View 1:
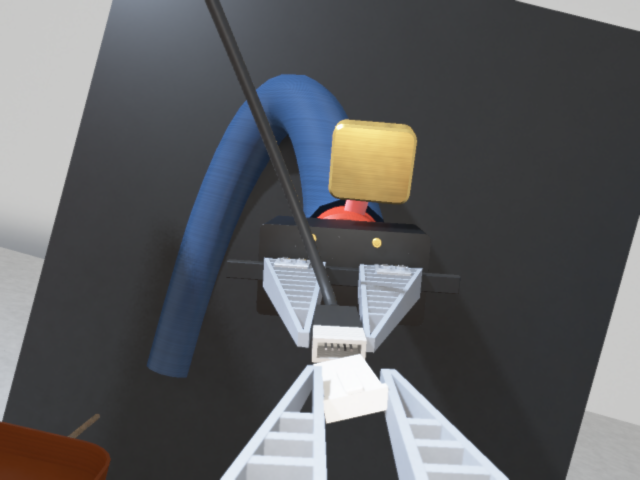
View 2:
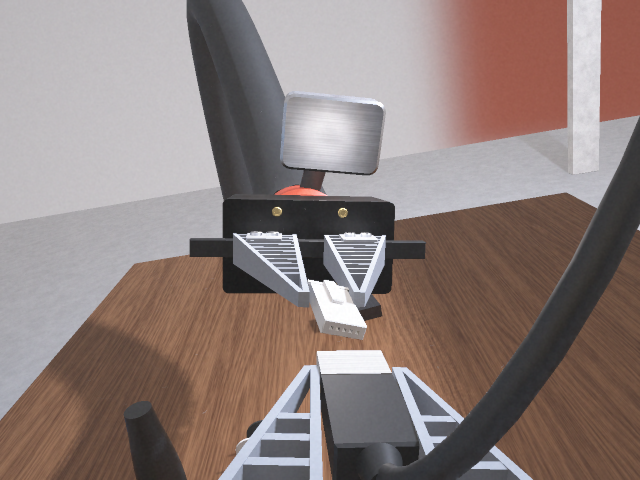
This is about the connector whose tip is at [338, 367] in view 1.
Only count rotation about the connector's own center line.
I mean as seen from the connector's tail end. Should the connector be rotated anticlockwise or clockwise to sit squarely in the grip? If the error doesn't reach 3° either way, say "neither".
Clockwise
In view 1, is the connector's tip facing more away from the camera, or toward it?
Away
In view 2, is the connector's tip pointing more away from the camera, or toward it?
Toward
